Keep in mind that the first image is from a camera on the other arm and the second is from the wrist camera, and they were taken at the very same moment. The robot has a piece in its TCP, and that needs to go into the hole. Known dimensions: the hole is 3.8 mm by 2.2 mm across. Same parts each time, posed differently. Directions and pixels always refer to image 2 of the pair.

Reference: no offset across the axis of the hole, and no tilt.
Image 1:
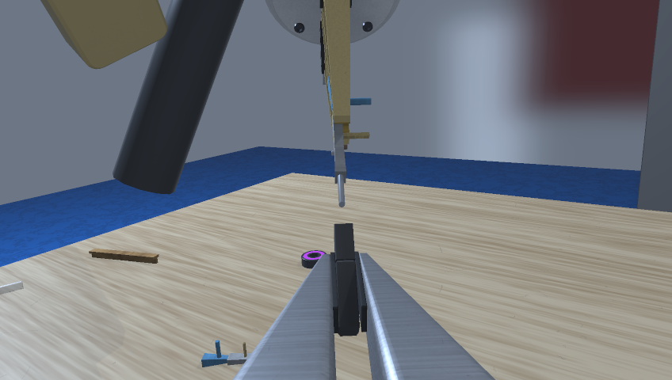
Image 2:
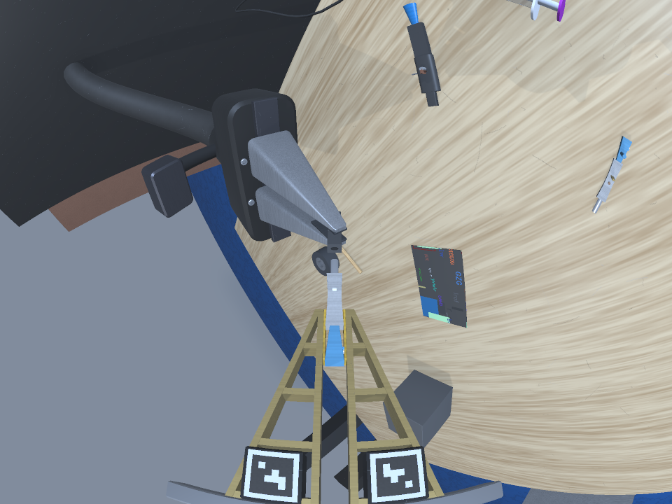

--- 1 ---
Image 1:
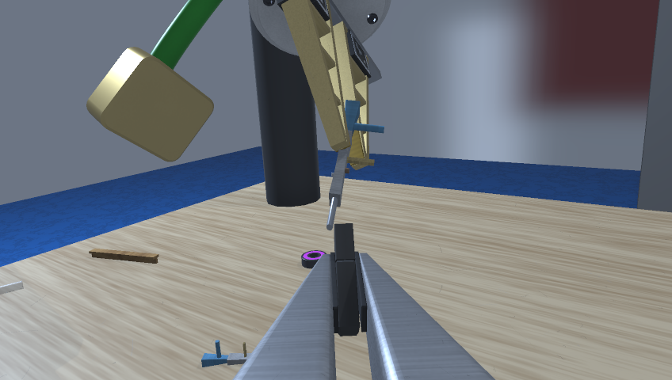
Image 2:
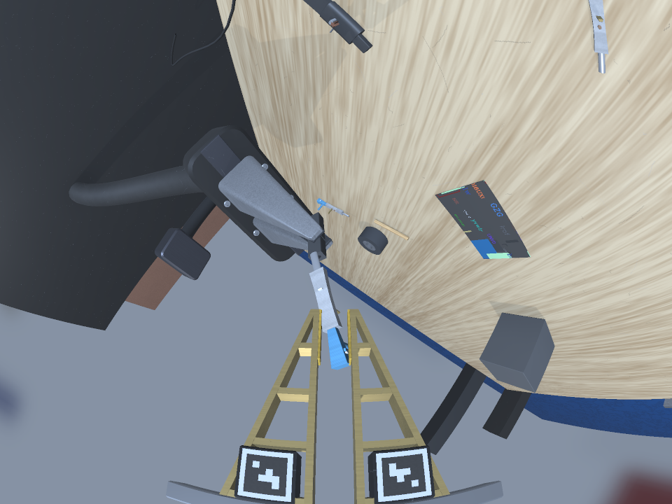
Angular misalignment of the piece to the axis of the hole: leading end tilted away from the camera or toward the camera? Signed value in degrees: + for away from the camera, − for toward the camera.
-7.6
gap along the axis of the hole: 0.9 mm

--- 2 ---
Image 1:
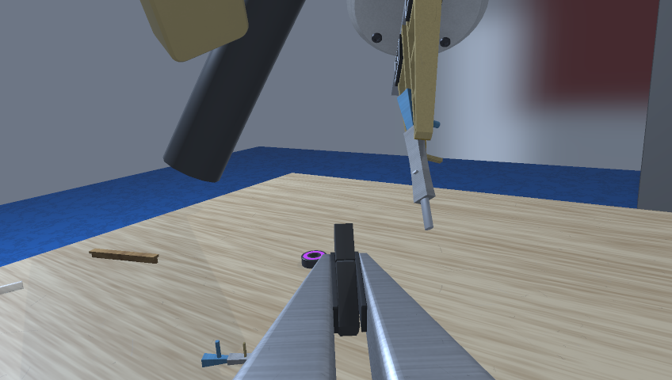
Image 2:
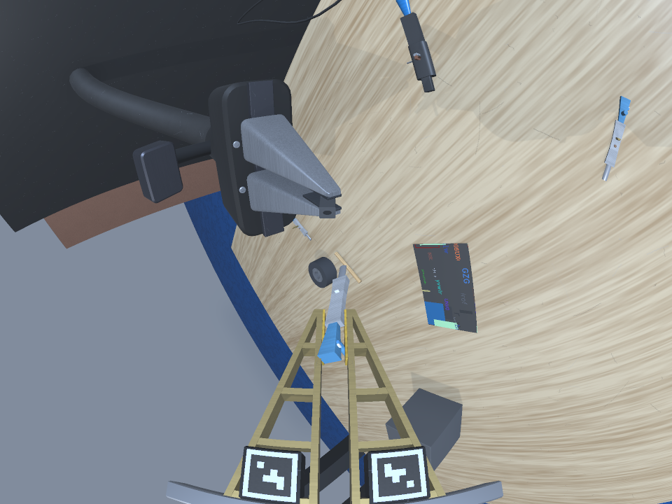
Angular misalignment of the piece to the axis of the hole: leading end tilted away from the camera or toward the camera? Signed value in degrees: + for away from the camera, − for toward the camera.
1.0
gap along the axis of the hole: 2.9 mm
